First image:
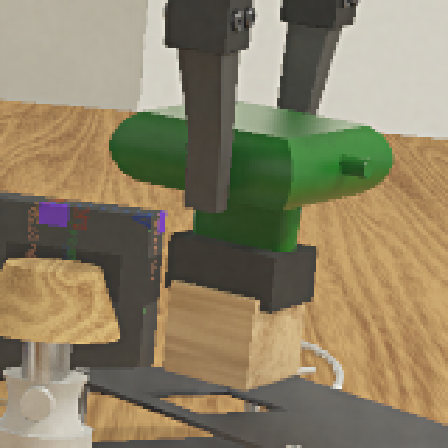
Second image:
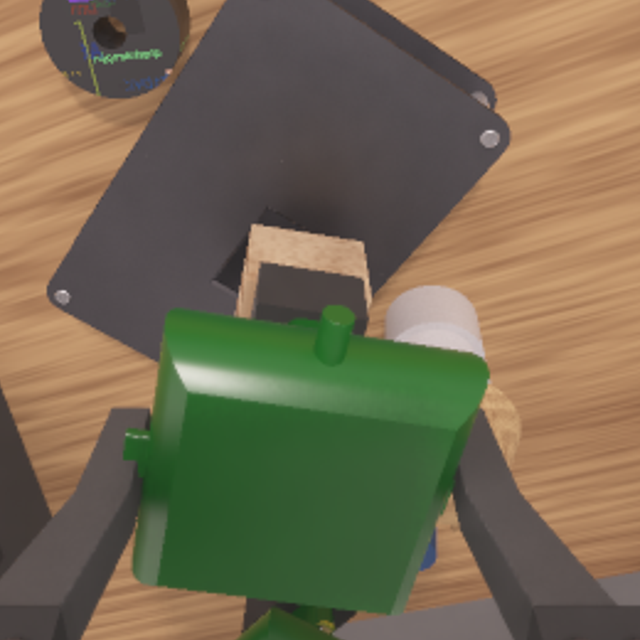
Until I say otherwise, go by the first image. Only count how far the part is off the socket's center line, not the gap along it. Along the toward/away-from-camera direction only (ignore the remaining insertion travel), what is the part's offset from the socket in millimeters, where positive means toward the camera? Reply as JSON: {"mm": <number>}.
{"mm": 6}
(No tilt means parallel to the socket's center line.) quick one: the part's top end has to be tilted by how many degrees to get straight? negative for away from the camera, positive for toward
-5°
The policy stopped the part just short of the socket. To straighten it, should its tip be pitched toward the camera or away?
Its tip should be pitched toward the camera.
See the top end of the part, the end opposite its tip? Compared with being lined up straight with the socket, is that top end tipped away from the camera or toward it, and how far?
Toward the camera, 5 degrees.
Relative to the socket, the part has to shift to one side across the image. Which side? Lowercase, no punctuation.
left
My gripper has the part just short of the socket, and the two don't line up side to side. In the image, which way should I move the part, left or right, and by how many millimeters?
Left, 4 mm
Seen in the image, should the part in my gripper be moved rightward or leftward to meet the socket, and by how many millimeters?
Leftward, 4 mm
